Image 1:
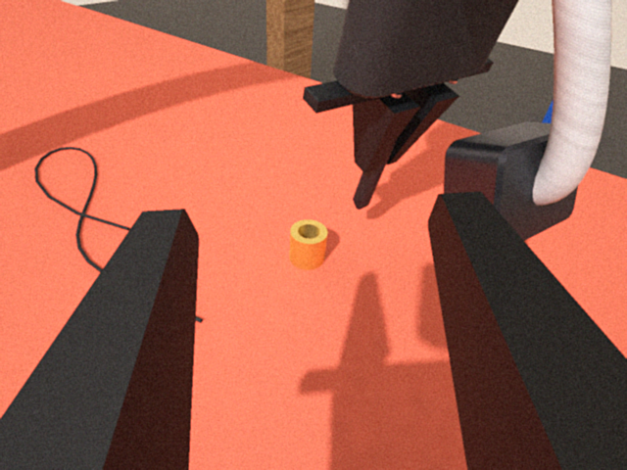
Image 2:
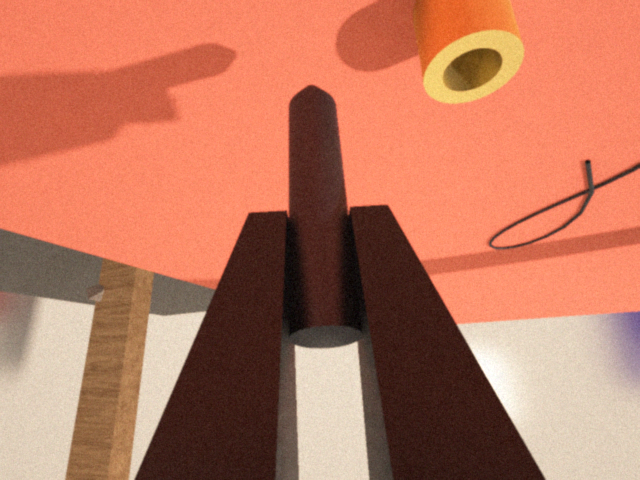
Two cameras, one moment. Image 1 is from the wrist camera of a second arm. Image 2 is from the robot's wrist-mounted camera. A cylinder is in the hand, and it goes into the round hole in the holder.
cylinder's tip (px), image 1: (358, 207)
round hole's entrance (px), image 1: (309, 231)
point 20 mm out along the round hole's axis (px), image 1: (311, 203)
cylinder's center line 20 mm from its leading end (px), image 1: (367, 184)
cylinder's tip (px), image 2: (311, 91)
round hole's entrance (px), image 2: (471, 71)
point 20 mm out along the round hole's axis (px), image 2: (488, 145)
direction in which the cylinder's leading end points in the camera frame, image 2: [-0.05, -0.84, 0.54]
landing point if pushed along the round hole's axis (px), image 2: (311, 81)
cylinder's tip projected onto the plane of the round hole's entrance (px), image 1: (357, 211)
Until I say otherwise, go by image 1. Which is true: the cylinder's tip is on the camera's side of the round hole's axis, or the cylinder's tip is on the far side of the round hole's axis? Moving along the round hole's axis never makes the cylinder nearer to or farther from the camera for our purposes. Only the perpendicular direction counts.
far side
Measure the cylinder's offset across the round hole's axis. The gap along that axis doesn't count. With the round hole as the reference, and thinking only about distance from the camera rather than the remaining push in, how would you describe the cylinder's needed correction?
Closer to the camera
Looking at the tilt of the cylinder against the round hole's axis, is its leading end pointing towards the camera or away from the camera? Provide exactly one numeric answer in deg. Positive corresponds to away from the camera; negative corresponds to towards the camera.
11
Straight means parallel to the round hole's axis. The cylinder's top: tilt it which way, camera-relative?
Away from the camera.
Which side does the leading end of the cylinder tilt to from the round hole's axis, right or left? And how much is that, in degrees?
8° left
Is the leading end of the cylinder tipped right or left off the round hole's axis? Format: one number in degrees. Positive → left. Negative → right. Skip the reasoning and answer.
8
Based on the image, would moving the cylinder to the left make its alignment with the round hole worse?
No
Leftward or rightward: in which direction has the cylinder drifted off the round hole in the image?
Rightward
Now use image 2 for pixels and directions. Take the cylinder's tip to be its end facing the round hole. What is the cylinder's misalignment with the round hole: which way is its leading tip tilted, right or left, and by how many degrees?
Left, 4 degrees
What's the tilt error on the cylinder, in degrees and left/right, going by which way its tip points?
4° left
